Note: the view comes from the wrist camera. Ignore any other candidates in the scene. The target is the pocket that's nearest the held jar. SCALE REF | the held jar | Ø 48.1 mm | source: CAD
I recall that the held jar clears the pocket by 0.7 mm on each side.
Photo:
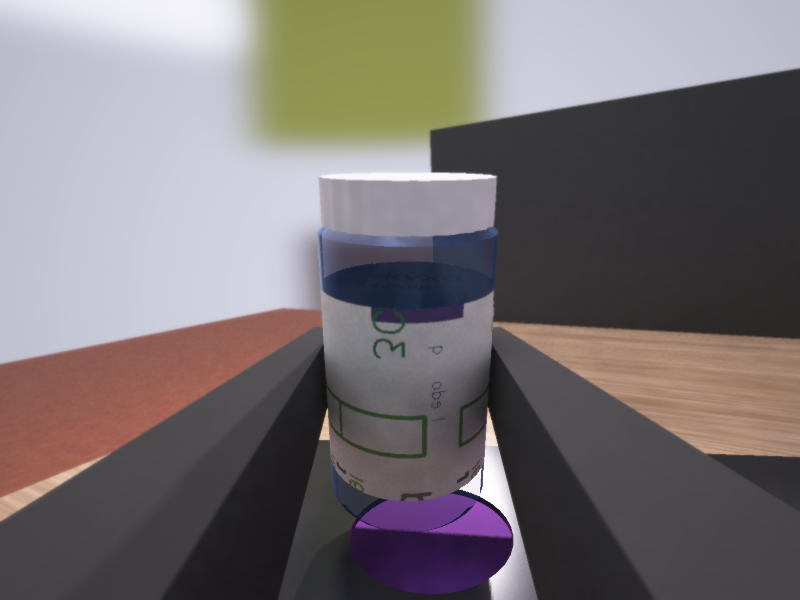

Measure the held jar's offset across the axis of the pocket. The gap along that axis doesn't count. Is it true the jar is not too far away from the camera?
No

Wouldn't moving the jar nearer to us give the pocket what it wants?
Yes

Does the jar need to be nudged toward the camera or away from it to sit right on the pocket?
Toward it

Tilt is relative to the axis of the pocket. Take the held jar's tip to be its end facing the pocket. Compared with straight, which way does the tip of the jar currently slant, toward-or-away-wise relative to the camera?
Away from the camera

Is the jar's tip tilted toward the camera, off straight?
No.

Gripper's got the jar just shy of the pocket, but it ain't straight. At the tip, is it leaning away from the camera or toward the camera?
Away

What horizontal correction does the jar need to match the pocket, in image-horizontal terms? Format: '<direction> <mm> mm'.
right 7 mm

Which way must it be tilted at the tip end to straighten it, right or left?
right

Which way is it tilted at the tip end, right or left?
left

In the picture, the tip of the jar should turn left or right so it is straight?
right
